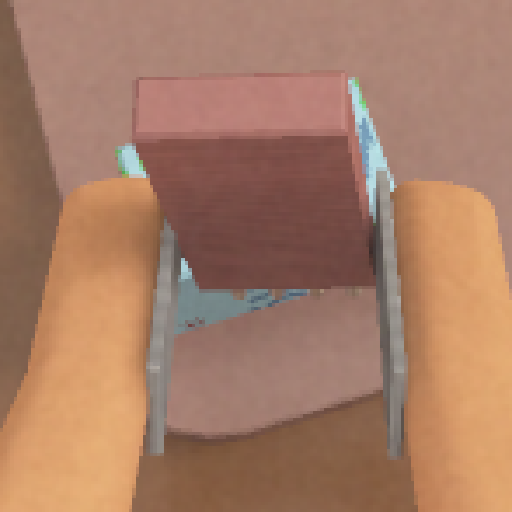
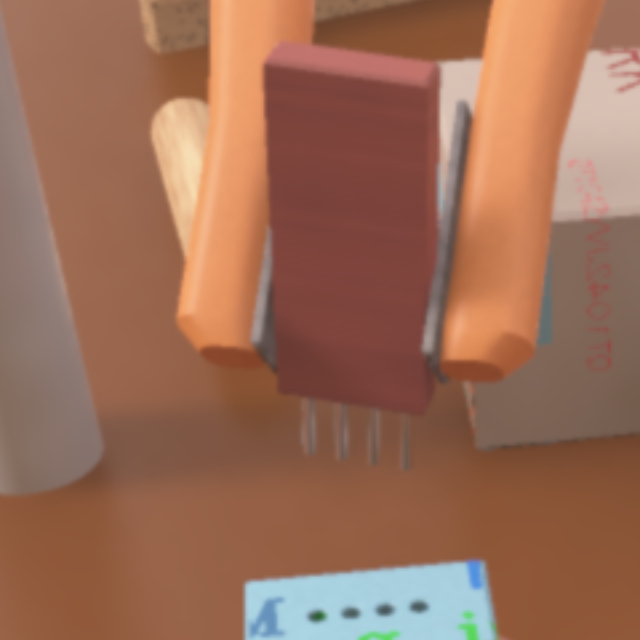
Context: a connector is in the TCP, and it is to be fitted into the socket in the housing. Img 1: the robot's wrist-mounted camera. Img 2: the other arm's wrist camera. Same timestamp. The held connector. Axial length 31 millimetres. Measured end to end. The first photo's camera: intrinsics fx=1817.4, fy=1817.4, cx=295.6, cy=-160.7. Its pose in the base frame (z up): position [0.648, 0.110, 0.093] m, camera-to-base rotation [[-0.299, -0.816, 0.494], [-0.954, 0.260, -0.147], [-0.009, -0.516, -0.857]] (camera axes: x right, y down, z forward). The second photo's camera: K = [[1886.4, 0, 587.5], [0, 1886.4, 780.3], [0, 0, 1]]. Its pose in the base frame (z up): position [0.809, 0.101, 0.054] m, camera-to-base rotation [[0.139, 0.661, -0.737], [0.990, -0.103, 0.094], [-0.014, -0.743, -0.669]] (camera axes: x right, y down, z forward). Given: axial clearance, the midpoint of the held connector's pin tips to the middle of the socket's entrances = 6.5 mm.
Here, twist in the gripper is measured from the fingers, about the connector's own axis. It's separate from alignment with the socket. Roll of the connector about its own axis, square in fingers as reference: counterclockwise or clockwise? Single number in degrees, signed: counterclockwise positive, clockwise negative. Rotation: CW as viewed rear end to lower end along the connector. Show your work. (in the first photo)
Across its lower end, its midline runs from (232, 292) to (360, 290)
Square in the fingers, that would run from (232, 292) to (360, 290)
So it's rolled about 0°
Answer: 0
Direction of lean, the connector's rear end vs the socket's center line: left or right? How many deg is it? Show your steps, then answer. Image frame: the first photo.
Lower end at (296, 291)
30 mm back along its center line: (241, 112)
If it were straight, that would be at (291, 116)
The difference has a component of 49.7 px left
At about 19.2 px/mm, that's 49.7 / 19.2 = 2.6 mm
Its rear end leans asin(2.6 / 30) = 5° that way, so its lower end points right
Answer: 5 degrees left
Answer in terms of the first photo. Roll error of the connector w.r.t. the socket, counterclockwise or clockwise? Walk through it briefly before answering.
Across its lower end, its midline runs from (232, 292) to (360, 290)
Matched to the socket, that would run from (235, 312) to (357, 270)
So it's rolled about 18° clockwise
Answer: Clockwise
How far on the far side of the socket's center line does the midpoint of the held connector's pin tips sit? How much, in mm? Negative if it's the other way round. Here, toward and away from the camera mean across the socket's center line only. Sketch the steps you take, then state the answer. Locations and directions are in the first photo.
The first photo: lower end at (296, 291), socket at (257, 177)
The second photo: lower end at (358, 459), socket at (368, 610)
Let g be the gap along the axis, d the offset away from the first photo's camera, and s the offset to the right in the first photo
s ≈ 2.2 mm
In the first photo it looks -7.6 mm out along the axis: 0.35 g + 0.94 d - 0.02 s = -7.6
In the second photo it looks 11.6 mm out along the axis: 0.8 g - 0.57 d + 0.15 s = 11.6
Solving: g = 6.6 mm, d = -10.5 mm
Answer: -10.5
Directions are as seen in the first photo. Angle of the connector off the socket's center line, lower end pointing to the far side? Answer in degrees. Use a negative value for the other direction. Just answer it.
-1
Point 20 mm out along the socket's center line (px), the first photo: (249, 64)
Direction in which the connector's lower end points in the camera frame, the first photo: [0.10, 0.52, 0.85]
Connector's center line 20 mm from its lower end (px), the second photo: (354, 218)
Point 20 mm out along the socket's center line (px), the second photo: (341, 374)
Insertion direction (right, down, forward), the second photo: [0.01, 0.74, 0.67]
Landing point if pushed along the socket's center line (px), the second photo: (365, 529)
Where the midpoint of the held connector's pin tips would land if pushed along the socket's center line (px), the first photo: (297, 319)
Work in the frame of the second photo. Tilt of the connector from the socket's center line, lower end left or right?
Left
